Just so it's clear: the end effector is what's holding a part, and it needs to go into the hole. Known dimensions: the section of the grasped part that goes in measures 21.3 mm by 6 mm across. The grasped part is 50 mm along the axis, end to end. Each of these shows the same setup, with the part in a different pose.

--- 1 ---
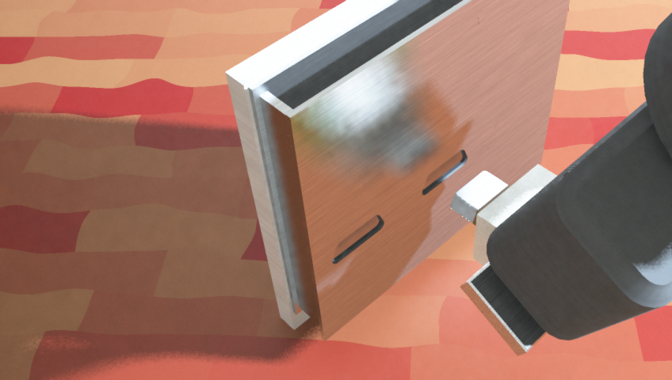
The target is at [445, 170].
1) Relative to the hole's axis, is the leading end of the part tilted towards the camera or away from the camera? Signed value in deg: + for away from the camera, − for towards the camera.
0
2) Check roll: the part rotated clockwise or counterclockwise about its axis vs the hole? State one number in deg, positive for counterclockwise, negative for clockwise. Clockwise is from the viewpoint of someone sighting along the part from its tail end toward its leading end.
0
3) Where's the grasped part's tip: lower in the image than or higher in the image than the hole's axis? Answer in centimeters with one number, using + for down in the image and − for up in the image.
0.00
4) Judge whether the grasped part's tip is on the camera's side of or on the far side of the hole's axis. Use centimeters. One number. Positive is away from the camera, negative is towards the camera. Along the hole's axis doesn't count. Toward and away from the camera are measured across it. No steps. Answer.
0.00

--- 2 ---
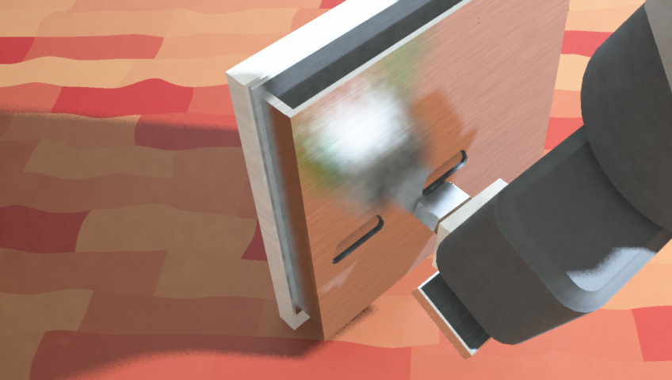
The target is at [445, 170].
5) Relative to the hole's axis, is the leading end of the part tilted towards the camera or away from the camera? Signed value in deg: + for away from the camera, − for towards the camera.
-3
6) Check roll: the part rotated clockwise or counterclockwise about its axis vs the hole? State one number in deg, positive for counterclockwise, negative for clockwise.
-3
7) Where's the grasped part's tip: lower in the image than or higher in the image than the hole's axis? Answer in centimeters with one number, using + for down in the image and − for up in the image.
1.07

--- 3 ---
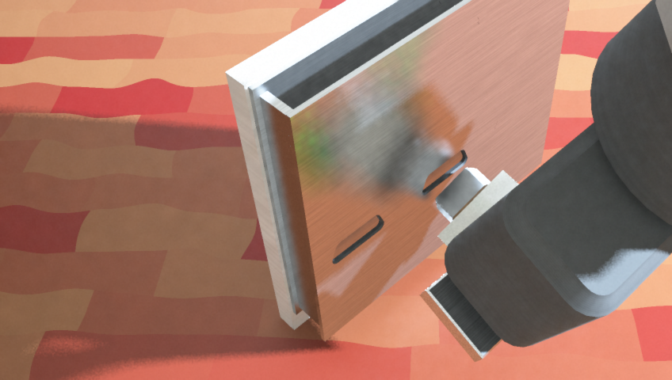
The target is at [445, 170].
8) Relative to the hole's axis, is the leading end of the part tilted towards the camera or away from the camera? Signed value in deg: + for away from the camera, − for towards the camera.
5
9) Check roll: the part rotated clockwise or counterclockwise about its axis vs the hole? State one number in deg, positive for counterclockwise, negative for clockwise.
32
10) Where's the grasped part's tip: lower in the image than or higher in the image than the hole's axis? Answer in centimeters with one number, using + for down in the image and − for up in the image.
0.29
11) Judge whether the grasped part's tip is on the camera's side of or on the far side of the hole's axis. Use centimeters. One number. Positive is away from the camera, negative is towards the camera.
0.45

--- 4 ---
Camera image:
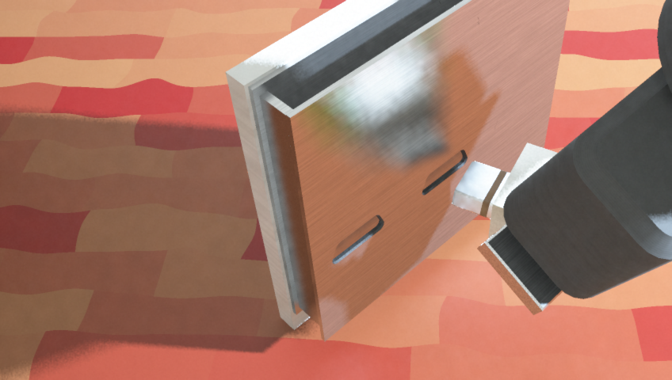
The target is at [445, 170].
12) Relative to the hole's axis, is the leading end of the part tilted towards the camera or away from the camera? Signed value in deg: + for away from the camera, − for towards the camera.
-11
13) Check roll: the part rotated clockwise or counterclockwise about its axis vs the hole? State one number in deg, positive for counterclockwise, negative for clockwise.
0
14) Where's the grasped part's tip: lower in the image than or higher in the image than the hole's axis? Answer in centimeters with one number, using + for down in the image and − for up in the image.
-0.08
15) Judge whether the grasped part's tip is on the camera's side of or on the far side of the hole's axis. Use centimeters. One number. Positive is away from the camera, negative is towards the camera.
-0.24

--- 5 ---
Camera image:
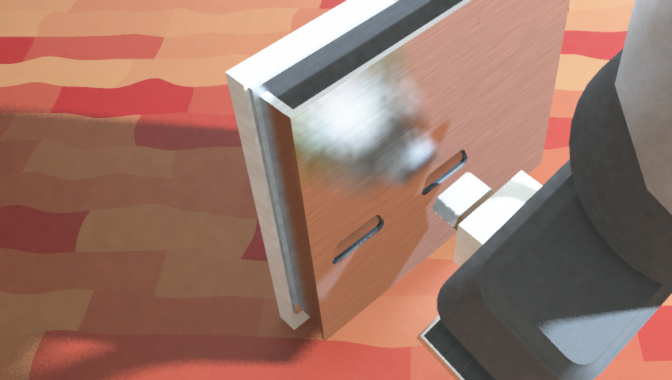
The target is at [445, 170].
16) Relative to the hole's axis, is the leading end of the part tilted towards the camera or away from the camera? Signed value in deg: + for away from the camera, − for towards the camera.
-4
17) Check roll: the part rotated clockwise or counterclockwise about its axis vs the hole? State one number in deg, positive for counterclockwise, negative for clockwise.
4
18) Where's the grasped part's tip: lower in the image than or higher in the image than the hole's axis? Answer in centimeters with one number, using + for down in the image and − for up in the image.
0.42
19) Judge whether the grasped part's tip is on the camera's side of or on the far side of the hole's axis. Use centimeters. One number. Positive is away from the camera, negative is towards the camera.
-0.39

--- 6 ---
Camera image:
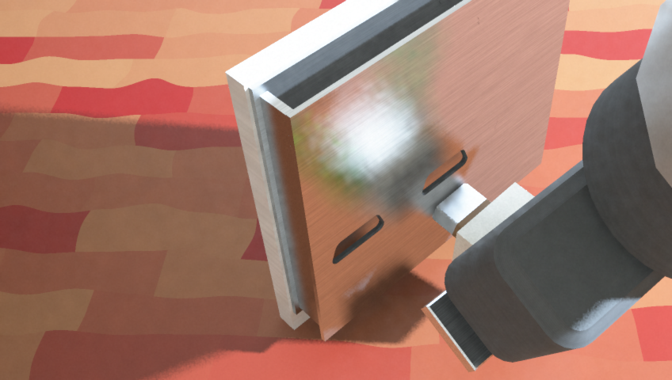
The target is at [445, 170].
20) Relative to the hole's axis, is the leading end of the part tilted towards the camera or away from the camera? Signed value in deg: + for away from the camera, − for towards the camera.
-5
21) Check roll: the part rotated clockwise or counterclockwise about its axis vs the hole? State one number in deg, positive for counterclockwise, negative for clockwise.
3
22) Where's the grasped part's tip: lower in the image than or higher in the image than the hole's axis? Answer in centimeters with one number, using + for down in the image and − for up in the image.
0.78
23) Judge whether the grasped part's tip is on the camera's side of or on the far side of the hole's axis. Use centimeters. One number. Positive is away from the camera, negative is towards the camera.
1.66

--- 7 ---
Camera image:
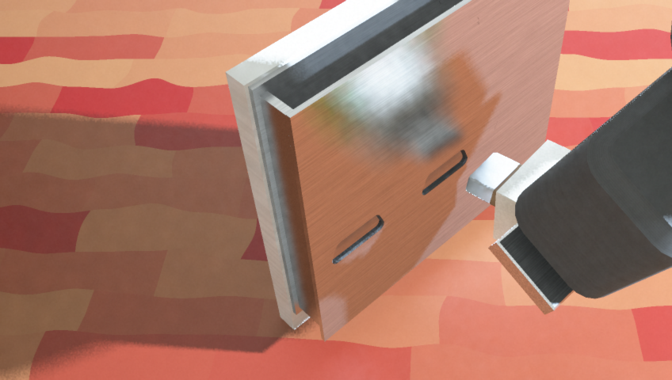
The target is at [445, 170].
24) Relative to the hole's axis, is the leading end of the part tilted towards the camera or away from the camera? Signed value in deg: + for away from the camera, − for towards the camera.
-1
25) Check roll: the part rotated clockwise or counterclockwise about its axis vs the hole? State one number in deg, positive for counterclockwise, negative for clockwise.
0
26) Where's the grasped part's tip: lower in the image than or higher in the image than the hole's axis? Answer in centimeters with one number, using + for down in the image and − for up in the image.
-0.80
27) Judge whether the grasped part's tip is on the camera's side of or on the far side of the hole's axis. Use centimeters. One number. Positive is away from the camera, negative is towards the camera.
0.54

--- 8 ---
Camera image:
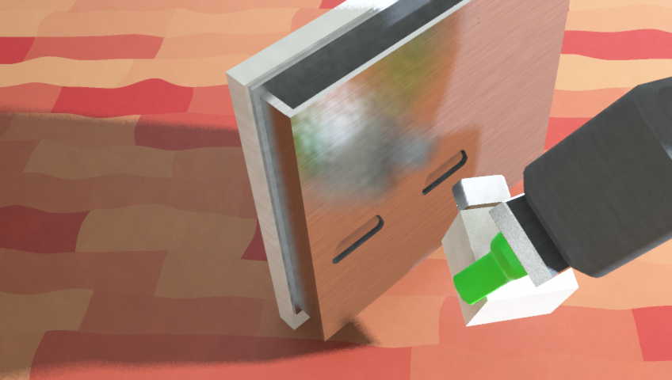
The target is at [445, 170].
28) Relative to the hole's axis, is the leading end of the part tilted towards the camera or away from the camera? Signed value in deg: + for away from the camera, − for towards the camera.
6
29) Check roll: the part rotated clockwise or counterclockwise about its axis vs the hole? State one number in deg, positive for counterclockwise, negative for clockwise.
-5
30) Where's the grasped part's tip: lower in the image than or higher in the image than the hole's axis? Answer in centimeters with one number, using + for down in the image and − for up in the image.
-0.41
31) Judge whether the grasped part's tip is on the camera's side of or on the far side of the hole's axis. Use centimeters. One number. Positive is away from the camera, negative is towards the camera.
0.30
